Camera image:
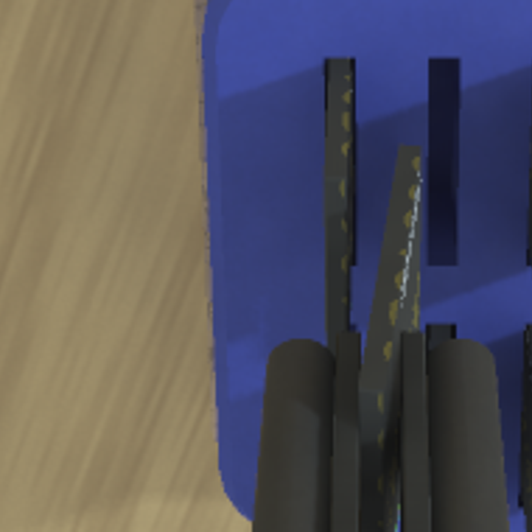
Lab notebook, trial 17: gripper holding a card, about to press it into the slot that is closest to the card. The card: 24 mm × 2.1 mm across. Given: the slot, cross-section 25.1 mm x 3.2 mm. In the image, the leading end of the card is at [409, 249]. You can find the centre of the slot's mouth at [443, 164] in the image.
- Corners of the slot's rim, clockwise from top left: [428, 57], [460, 57], [457, 266], [426, 266]
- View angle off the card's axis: 39°
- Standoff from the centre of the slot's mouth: 11.3 mm
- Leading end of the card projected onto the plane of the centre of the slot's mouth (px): [408, 178]
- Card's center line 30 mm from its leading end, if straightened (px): [415, 490]
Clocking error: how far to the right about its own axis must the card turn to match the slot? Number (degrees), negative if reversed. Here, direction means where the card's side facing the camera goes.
0
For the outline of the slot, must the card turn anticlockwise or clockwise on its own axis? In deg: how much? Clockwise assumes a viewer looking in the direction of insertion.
0°
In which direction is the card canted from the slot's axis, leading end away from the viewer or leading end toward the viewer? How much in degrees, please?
0°
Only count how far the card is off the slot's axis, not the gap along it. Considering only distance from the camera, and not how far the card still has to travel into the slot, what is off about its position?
It is too far from the camera
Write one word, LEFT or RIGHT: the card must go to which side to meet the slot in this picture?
RIGHT
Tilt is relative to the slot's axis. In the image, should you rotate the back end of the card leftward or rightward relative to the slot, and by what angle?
Rightward, 6°
